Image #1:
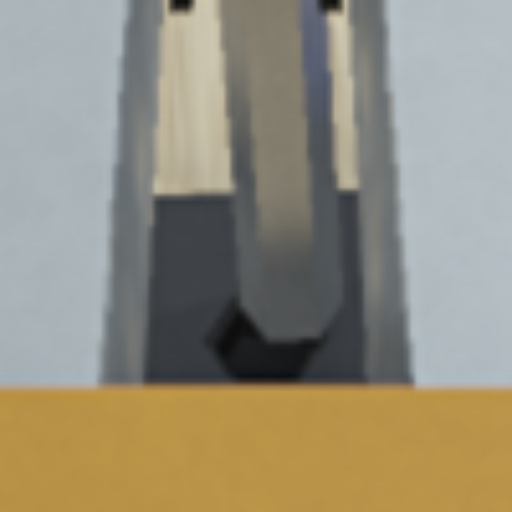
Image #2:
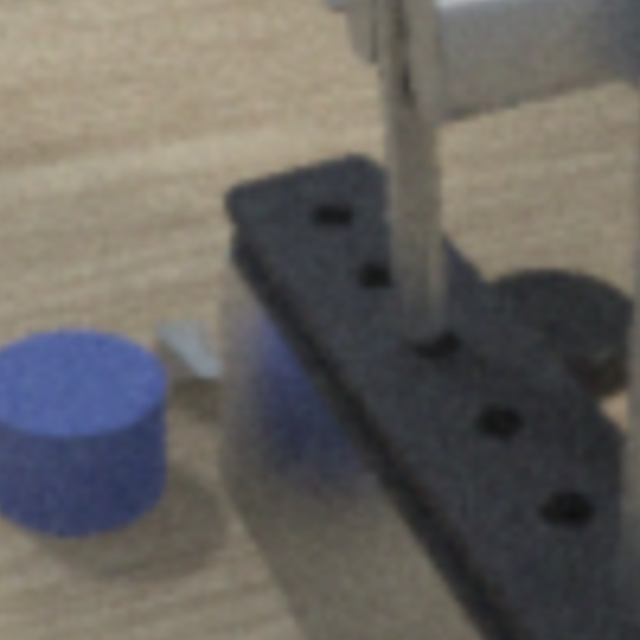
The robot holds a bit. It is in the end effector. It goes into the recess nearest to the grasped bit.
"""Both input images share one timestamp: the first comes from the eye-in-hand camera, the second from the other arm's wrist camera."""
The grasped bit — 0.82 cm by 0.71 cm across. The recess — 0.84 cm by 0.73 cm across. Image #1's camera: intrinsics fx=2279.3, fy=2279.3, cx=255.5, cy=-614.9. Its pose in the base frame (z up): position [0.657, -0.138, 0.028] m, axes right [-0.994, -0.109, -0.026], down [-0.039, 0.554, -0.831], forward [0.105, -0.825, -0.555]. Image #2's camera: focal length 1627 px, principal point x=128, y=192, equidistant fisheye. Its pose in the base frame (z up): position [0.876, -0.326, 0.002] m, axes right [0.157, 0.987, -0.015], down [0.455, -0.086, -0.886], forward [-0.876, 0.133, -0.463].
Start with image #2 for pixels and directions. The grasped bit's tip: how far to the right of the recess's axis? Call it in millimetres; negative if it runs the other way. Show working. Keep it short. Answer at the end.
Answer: Leading end at x=420, y=330, recess at x=436, y=341
Gap along the axis ≈ 1.4 mm
Pushed straight in, it lands at x=420, y=337
Its miss has a component of 15.5 px to the left
Scale that way ≈ 6.27 px/mm
Offset = 15.5 / 6.27 = 2.5 mm
Final answer: -2.5

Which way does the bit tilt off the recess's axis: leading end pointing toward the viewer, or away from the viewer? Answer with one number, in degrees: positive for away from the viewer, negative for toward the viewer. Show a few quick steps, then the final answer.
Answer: If it were straight, the bit would be seen about 55° from end-on
It's seen about 53° from end-on
Its rear end leans 55 - 53 = 2° toward the viewer, so its leading end points away from the viewer
Final answer: 2

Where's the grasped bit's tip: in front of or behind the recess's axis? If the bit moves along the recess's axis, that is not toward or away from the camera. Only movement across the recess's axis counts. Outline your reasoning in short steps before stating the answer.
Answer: Image #2: leading end at x=420, y=330, recess at x=436, y=341
Image #1: leading end at x=292, y=307, recess at x=265, y=338
Let g be the gap along the axis, d the offset away from image #2's camera, and s the offset to the right in image #2
s ≈ -2.5 mm
In image #2 it looks 1.9 mm out along the axis: 0.81 g + 0.58 d = 1.9
In image #1 it looks 2.2 mm across the axis (right is positive): 0.91 d - 0.42 s = 2.2
Solving: g = 1.4 mm, d = 1.3 mm
Final answer: Behind
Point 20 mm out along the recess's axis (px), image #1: x=259, y=153
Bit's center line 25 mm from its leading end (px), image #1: x=277, y=69
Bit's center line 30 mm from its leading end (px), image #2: x=412, y=168
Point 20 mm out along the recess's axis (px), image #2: x=432, y=234
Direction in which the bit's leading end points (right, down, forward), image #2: [0.13, 0.85, 0.51]
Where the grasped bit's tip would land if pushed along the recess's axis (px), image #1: x=292, y=320

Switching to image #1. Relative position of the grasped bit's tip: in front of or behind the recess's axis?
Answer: Behind

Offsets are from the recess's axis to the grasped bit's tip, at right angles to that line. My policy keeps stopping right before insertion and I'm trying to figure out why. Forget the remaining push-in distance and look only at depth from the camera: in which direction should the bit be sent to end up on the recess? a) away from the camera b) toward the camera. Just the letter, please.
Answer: b
